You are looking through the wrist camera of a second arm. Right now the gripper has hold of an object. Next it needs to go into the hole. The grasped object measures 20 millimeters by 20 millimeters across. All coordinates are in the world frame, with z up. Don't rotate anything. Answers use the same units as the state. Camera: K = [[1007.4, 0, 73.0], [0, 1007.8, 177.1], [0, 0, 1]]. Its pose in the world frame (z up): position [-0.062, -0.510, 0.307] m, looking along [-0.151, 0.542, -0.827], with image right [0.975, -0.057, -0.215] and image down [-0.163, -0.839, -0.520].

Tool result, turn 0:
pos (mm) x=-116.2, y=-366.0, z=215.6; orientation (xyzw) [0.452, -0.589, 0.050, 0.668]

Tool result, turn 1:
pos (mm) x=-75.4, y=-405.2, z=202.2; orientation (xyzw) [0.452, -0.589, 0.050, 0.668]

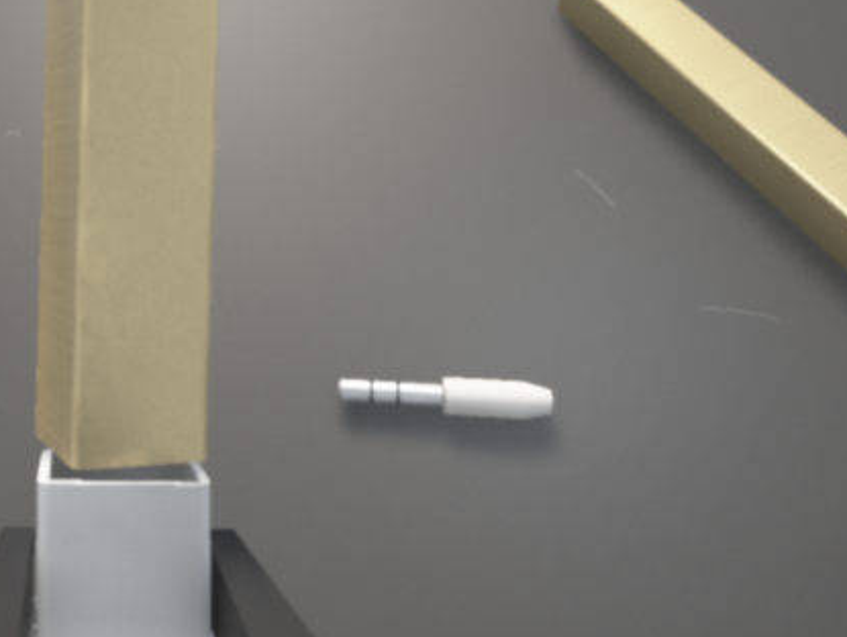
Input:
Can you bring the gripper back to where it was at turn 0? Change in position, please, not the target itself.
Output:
x=-40.8, y=39.2, z=13.4
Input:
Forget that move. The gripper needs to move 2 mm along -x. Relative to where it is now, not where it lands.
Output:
x=-2.0, y=0.0, z=0.0
